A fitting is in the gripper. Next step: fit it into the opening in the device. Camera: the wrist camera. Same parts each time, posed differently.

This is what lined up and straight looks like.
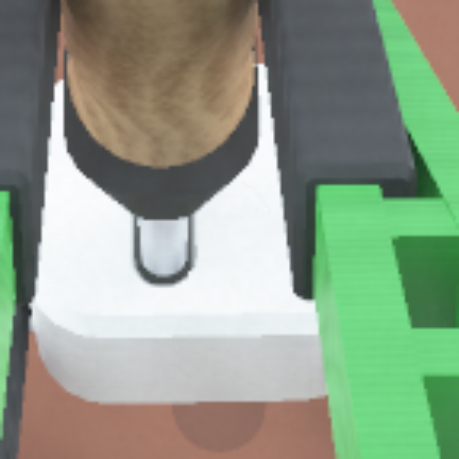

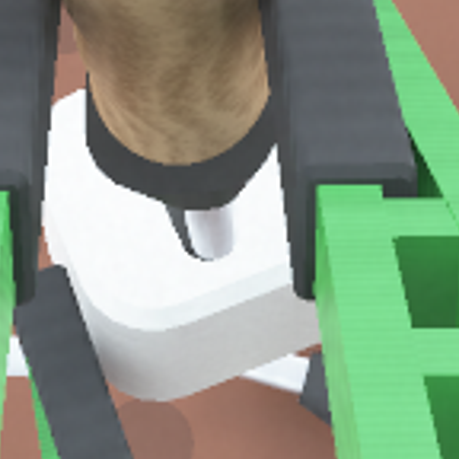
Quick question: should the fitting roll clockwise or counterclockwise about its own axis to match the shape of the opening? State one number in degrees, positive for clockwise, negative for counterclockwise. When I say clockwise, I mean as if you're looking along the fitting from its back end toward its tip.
-22
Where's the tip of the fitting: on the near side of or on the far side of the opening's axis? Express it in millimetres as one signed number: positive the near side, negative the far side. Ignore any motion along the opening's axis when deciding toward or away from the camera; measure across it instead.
+3.5

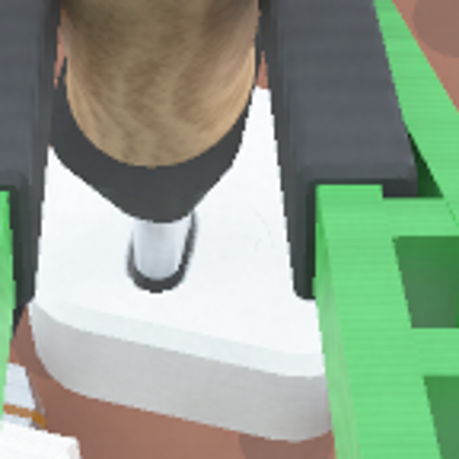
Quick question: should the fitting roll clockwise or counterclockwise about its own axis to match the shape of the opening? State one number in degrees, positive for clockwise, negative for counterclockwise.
0
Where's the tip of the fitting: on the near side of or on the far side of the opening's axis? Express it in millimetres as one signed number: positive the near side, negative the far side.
-0.3
